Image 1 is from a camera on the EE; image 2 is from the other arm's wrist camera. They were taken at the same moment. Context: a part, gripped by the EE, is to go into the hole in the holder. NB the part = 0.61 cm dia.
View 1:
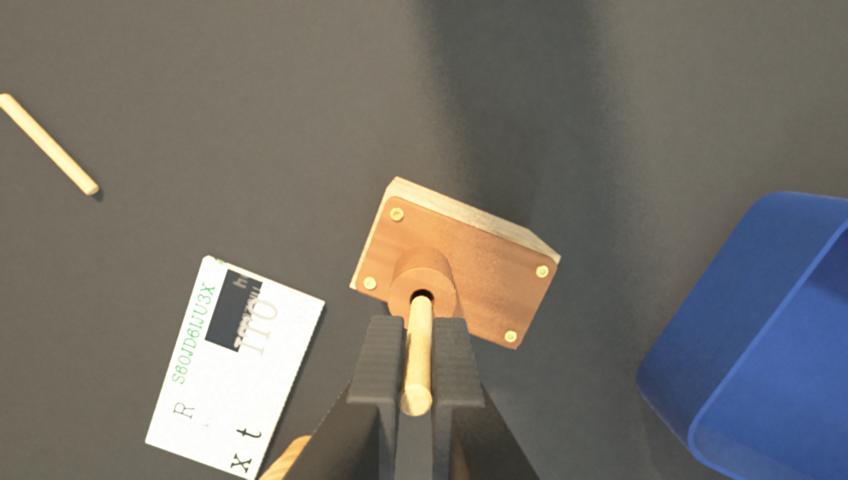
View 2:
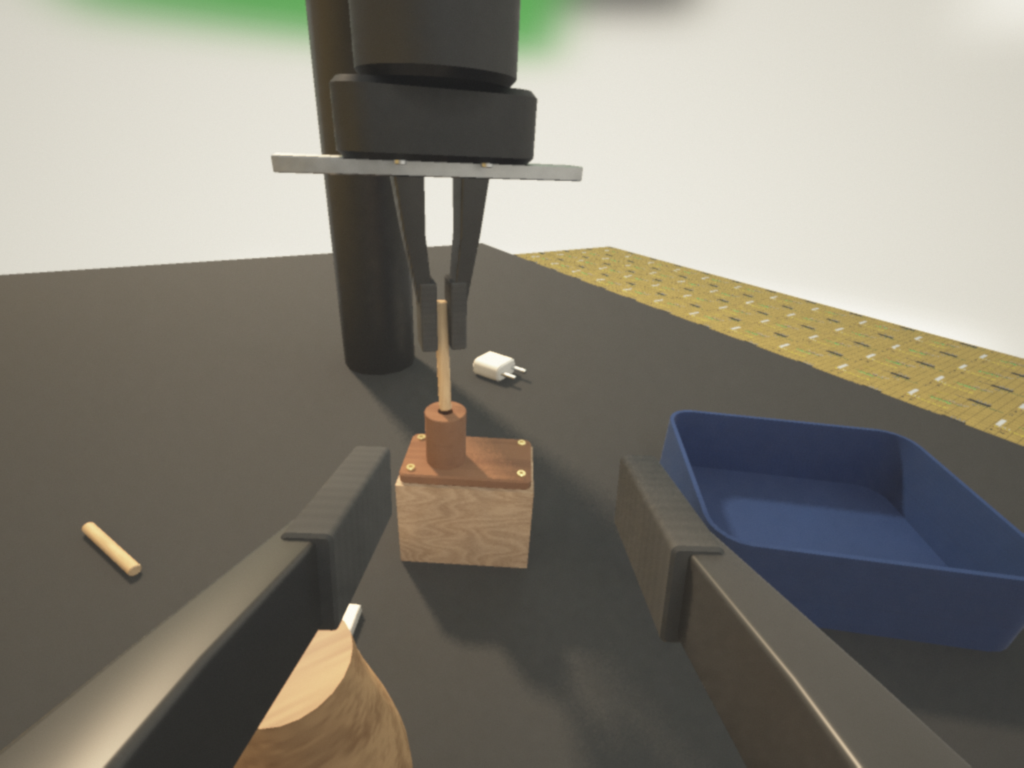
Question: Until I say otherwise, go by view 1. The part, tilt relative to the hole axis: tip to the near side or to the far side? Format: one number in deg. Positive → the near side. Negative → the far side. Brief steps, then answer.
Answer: Tip at (421, 305)
50 mm back along its center line: (415, 384)
If it were straight, that would be at (419, 399)
The difference has a component of 15.1 px to the near side
At about 4.62 px/mm, that's 15.1 / 4.62 = 3.3 mm
Its back end leans asin(3.3 / 50) = 4° that way, so its tip points to the far side
Final answer: -4
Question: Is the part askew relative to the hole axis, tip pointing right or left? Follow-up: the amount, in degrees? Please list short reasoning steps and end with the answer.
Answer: Tip at (421, 305)
50 mm back along its center line: (415, 384)
If it were straight, that would be at (419, 399)
The difference has a component of 4.2 px left
At about 5.17 px/mm, that's 4.2 / 5.17 = 0.8 mm
Its back end leans asin(0.8 / 50) = 1° that way, so its tip points right
Final answer: right, 1 deg
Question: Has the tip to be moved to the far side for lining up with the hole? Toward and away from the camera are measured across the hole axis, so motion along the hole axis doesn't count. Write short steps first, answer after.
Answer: View 1: tip at (421, 305), hole at (422, 301)
View 2: tip at (445, 408), hole at (445, 410)
Let g be the gap along the axis, d the offset away from view 1's camera, and s the offset to the right in view 1
s ≈ -0.2 mm
In view 1 it looks 1.3 mm out along the axis: 0.35 g + 0.94 d = 1.3
In view 2 it looks 1.0 mm out along the axis: 0.86 g - 0.5 d + 0.1 s = 1.0
Solving: g = 1.6 mm, d = 0.8 mm
Final answer: no
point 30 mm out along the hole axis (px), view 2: (444, 357)
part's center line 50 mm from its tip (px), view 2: (440, 314)
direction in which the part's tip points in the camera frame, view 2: [-0.01, 0.92, 0.39]
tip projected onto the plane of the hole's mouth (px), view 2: (445, 411)
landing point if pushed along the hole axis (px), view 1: (421, 303)
